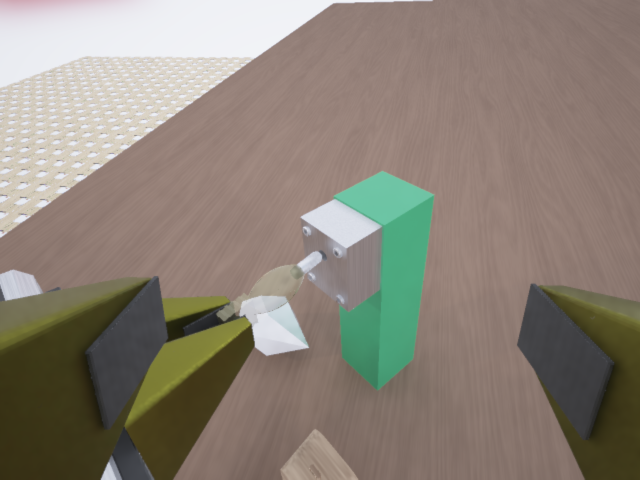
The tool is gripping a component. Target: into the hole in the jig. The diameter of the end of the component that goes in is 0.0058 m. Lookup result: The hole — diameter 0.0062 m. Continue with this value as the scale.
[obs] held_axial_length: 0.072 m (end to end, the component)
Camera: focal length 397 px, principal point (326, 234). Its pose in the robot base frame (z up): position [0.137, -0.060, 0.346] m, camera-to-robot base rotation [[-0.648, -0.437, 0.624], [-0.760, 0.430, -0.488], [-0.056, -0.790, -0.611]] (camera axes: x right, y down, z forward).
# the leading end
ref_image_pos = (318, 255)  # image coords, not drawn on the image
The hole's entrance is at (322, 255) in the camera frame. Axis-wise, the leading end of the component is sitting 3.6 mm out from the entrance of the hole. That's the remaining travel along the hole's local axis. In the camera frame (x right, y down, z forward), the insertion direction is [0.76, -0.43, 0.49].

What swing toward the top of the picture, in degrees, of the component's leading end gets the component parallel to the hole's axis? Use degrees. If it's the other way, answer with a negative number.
-6.1
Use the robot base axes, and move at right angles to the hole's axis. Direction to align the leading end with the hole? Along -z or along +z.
-z
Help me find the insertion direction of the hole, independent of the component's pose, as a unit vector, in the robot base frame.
[0.00, -1.00, 0.00]
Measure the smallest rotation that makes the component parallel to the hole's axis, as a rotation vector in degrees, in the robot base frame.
[0, 0, -8]
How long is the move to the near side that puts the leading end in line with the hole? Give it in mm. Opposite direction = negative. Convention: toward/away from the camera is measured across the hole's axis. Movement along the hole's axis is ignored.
-3.4
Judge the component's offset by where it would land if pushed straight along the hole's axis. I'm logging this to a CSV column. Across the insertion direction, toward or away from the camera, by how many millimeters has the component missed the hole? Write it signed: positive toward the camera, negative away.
3.4
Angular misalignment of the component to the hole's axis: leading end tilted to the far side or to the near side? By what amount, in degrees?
Far side, 5.4°
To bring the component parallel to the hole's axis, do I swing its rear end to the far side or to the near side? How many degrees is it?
Far side, 5.4°
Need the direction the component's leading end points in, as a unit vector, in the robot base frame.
[0.14, -0.99, 0.00]
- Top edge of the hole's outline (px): (319, 250)
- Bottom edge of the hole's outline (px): (326, 260)
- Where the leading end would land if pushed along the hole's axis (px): (324, 252)
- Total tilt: 8.1°
